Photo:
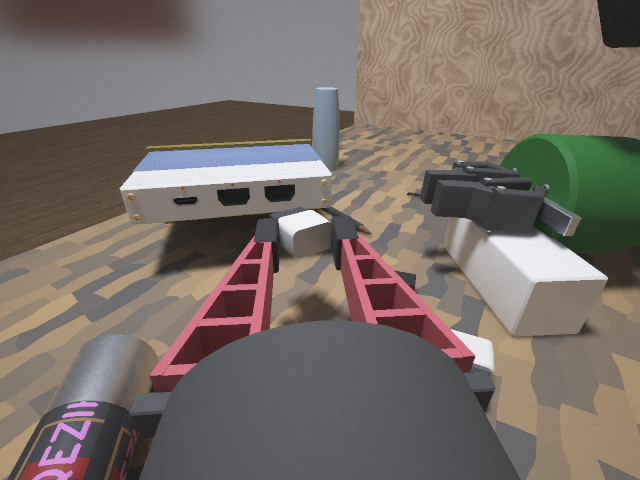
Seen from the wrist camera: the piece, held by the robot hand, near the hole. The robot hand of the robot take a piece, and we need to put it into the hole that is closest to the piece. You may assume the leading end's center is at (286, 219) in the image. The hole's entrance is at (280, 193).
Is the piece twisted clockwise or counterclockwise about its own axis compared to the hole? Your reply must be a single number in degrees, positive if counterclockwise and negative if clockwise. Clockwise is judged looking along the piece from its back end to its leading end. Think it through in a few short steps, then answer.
Across its leading end, its midline runs from (270, 223) to (301, 215)
Matched to the hole, that would run from (270, 223) to (301, 215)
So it's rolled about 0°
So: 0
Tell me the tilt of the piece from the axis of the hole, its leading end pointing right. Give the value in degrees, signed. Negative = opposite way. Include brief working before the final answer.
Leading end at (286, 219)
20 mm back along its center line: (304, 233)
If it were straight, that would be at (291, 236)
The difference has a component of 13.2 px right
At about 1.93 px/mm, that's 13.2 / 1.93 = 6.8 mm
Its back end leans asin(6.8 / 20) = 20° that way, so its leading end points left
So: -20
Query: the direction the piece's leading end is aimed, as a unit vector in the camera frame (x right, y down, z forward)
[-0.54, -0.40, 0.74]
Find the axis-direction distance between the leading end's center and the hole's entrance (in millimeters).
42.8
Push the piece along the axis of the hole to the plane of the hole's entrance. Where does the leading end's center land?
(277, 192)
